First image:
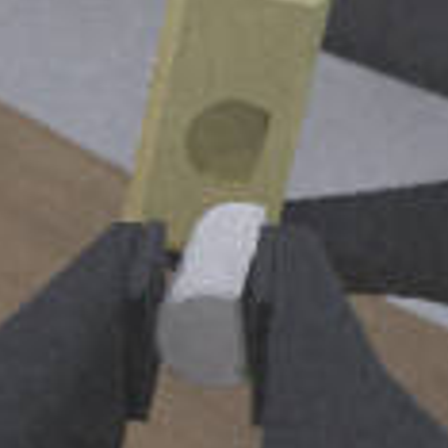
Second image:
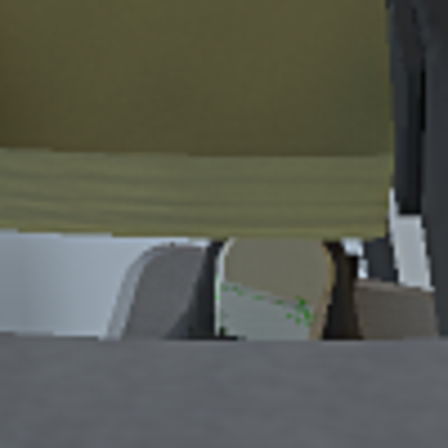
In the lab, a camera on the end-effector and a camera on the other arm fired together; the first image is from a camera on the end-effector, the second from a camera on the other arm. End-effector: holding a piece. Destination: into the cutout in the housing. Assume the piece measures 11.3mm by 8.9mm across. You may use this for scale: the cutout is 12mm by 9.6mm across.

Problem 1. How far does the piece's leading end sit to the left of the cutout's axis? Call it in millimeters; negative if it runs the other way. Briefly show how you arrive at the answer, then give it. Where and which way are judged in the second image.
Leading end at x=275, y=269, cutout at x=199, y=177
Gap along the axis ≈ 14.3 mm
Pushed straight in, it lands at x=275, y=197
Its miss has a component of 75.5 px to the right
Scale that way ≈ 11.24 px/mm
Offset = 75.5 / 11.24 = 6.7 mm
=> -6.7
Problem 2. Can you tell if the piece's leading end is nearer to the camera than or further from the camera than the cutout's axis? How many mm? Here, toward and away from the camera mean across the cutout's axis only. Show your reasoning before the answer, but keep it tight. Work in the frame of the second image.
The second image: leading end at x=275, y=269, cutout at x=199, y=177
The first image: leading end at x=241, y=246, cutout at x=234, y=146
Let g be the gap along the axis, d the offset away from the second image's camera, and s the offset to the right in the second image
s ≈ 6.7 mm
In the second image it looks 9.8 mm out along the axis: 0.52 g - 0.85 d + 0.04 s = 9.8
In the first image it looks 0.6 mm across the axis (right is positive): -0.96 d - 0.27 s = 0.6
Solving: g = 14.2 mm, d = -2.5 mm
=> 2.5 mm nearer
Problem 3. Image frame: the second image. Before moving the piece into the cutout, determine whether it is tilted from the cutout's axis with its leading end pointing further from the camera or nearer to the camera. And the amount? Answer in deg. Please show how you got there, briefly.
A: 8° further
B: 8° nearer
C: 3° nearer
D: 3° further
Leading end at x=275, y=269
20 mm back along its center line: x=267, y=330
If it were straight, that would be at x=275, y=353
The difference has a component of 22.2 px further from the camera
At about 8.05 px/mm, that's 22.2 / 8.05 = 2.8 mm
Its back end leans asin(2.8 / 20) = 8° that way, so its leading end points nearer to the camera
=> B
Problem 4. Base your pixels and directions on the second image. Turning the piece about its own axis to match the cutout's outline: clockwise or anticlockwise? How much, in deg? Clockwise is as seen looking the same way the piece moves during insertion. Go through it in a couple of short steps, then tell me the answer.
Across its leading end, its midline runs from x=225, y=255 to x=325, y=283
Matched to the cutout, that would run from x=223, y=268 to x=327, y=270
So it's rolled about 17° anticlockwise
=> 17° clockwise
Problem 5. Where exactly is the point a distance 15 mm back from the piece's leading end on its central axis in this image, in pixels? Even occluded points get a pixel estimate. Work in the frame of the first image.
x=224, y=296
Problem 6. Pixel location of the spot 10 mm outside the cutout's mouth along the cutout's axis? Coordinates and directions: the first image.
x=234, y=175
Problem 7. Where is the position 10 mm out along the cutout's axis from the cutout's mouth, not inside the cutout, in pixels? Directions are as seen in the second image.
x=203, y=229
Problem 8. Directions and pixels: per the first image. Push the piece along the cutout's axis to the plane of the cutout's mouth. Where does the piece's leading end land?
x=239, y=199
